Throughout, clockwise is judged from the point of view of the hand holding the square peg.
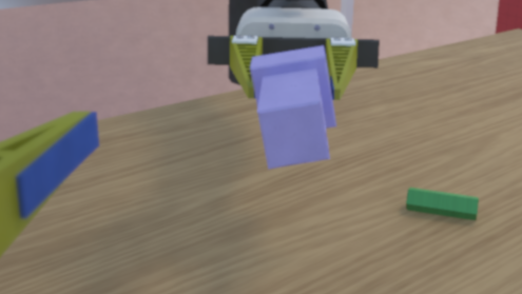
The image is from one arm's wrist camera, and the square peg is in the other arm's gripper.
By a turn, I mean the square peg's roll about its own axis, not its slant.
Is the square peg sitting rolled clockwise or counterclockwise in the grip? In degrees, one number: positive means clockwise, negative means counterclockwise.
10.8

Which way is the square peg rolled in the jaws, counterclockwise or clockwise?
Clockwise
